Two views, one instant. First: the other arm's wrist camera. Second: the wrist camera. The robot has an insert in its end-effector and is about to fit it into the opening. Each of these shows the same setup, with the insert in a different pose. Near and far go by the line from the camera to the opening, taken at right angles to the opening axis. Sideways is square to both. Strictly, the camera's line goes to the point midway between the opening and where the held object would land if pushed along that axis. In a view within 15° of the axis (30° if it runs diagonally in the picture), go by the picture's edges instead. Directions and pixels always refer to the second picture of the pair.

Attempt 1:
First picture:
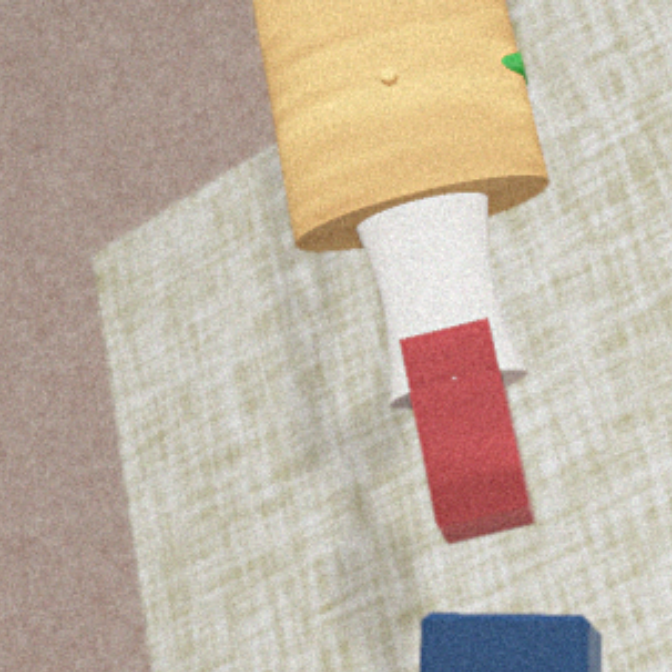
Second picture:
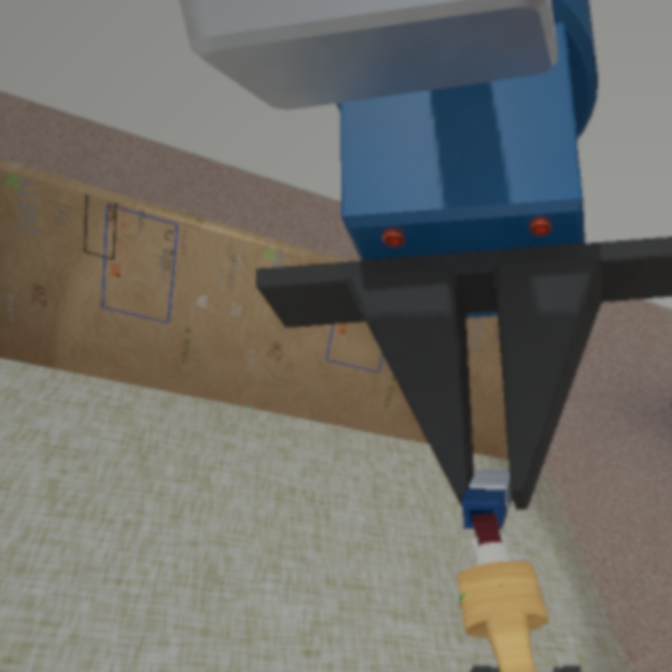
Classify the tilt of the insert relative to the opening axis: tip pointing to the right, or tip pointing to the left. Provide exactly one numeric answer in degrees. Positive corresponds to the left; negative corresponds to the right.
17
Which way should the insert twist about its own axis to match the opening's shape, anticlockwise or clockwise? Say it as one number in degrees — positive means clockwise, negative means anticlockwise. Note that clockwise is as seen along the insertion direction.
1
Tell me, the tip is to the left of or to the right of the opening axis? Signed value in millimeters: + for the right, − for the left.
0.9
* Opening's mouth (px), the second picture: (481, 516)

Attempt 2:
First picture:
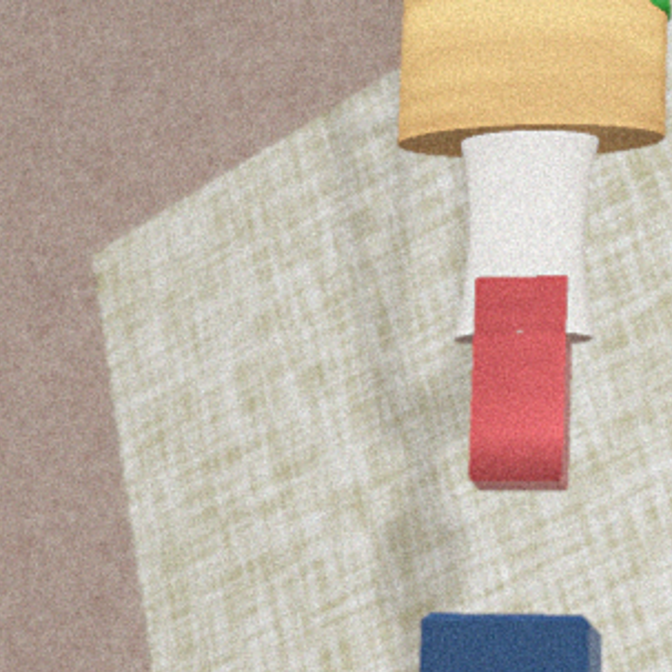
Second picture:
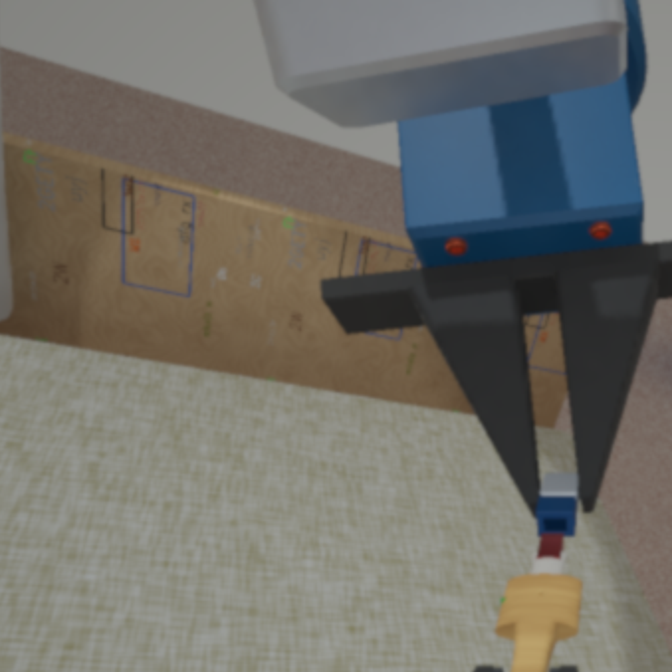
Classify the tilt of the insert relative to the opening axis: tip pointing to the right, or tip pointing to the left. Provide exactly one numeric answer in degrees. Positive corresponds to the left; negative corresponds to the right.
0
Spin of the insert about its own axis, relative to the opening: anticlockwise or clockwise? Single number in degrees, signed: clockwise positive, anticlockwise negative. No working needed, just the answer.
0
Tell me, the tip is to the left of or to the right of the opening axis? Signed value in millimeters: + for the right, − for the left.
0.0
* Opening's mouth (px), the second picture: (555, 524)

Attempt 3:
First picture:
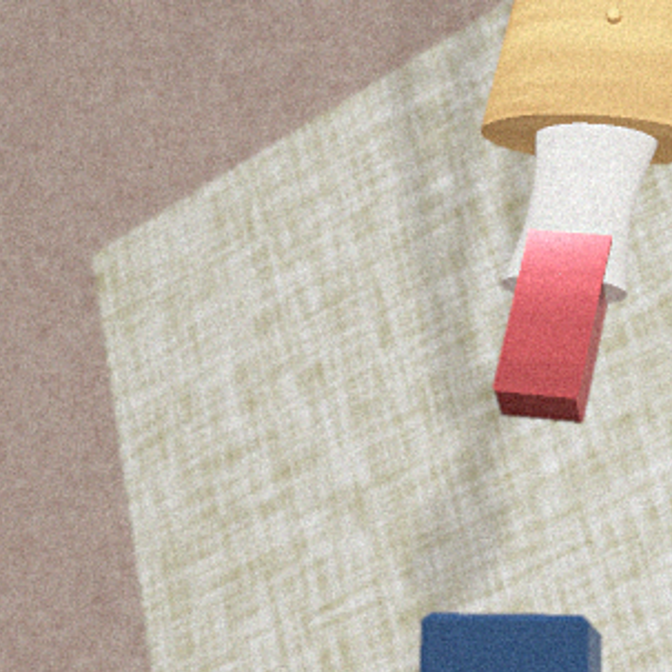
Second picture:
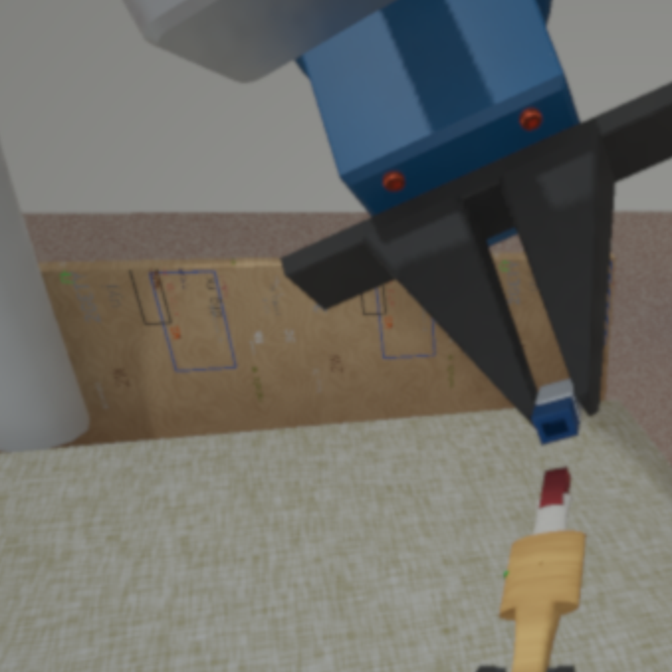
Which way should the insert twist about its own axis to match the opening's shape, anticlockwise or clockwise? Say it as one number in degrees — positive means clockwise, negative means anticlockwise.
-1
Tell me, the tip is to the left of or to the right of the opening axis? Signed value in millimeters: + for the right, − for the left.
2.4
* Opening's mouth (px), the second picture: (555, 427)

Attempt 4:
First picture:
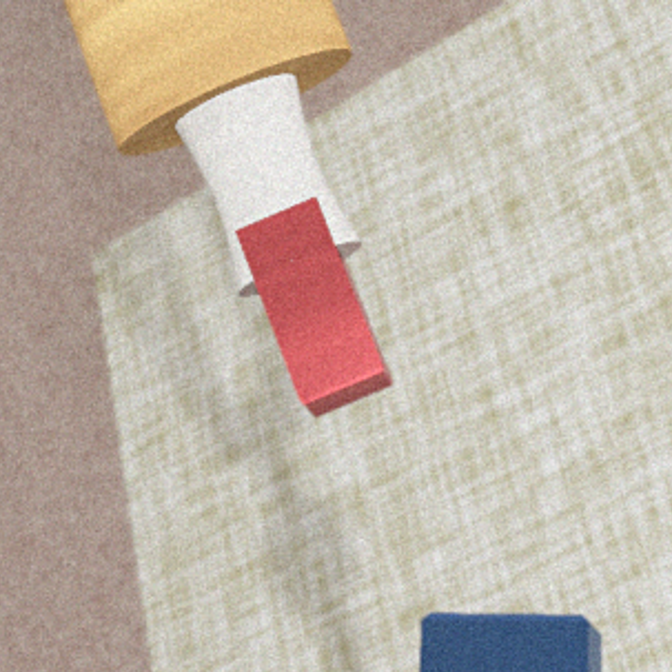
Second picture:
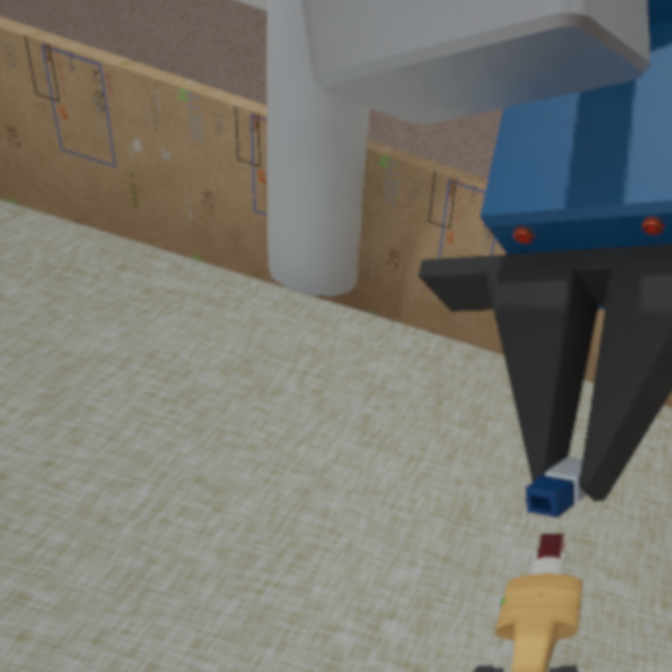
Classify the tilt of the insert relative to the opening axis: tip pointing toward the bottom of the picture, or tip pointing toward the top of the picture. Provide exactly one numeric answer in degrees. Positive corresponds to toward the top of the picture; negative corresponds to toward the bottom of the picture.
16
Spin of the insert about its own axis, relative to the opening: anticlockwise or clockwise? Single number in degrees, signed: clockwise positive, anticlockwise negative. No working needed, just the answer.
-2
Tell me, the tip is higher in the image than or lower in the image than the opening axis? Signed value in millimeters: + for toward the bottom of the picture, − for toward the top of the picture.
7.9
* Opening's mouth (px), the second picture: (540, 503)

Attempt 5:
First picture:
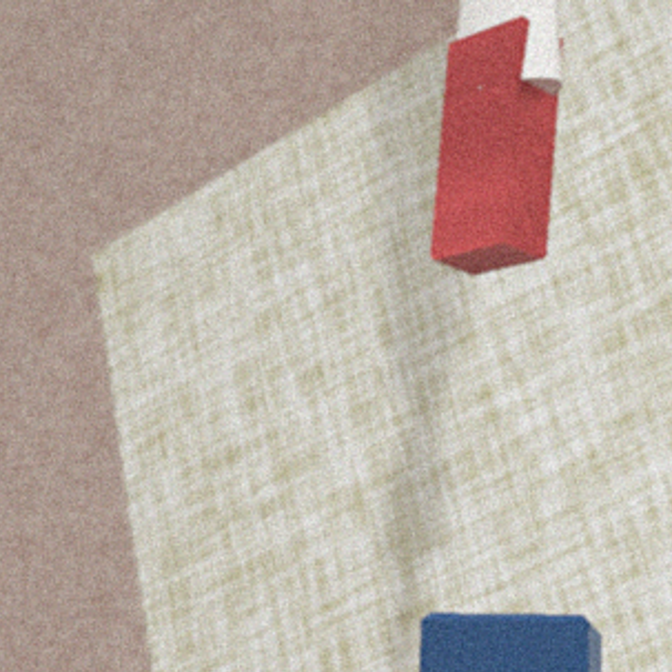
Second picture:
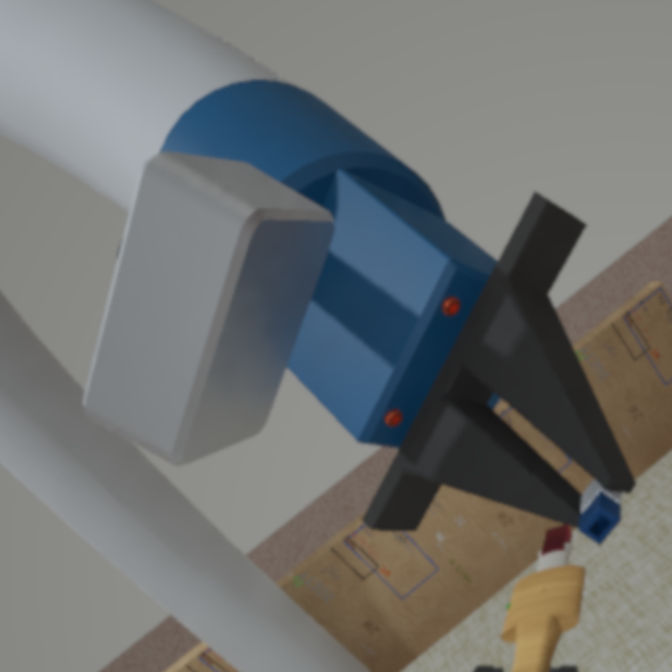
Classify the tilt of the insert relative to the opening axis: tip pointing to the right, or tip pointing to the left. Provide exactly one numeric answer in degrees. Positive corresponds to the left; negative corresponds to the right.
-1
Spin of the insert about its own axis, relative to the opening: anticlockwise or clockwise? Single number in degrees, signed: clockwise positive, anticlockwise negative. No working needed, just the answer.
35
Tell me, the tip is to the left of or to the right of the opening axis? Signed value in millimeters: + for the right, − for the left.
-8.8
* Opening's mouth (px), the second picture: (599, 526)

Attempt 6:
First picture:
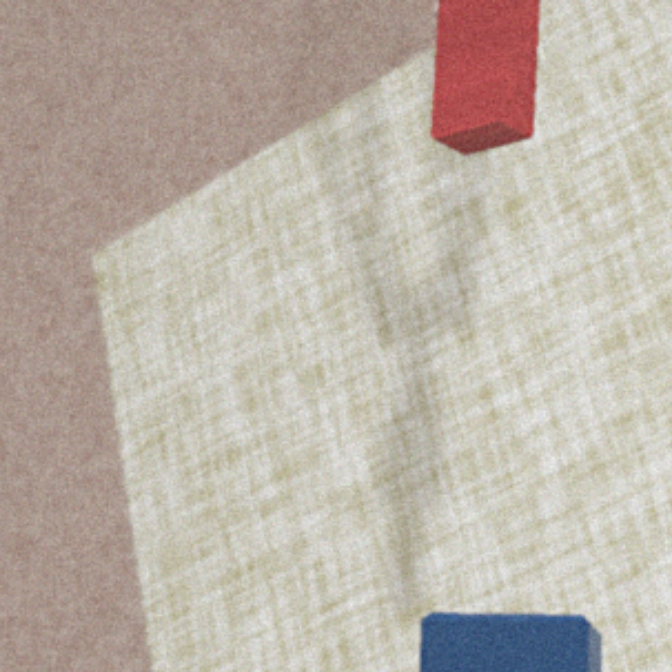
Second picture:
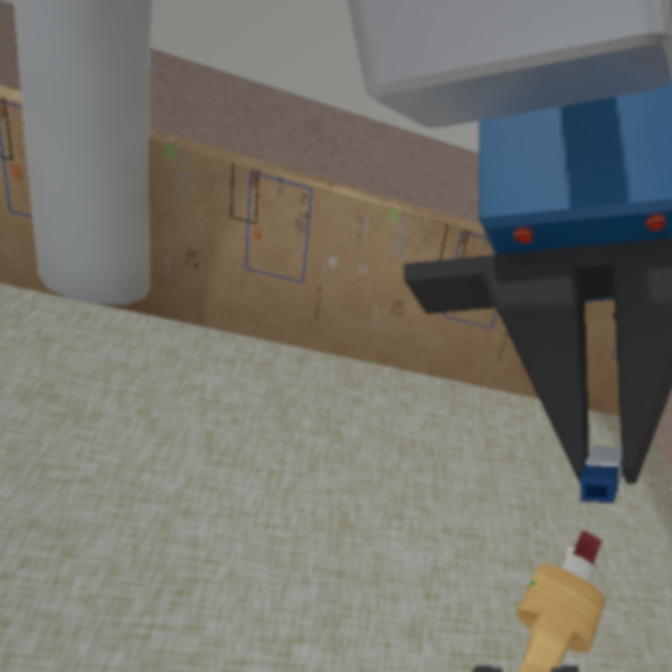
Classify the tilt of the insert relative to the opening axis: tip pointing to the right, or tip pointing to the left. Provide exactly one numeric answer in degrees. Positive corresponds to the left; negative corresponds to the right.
-1
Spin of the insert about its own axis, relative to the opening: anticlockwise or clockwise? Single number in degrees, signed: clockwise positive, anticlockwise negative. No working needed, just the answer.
29
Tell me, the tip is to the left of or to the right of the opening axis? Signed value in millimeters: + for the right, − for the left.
2.3
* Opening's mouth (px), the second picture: (596, 491)
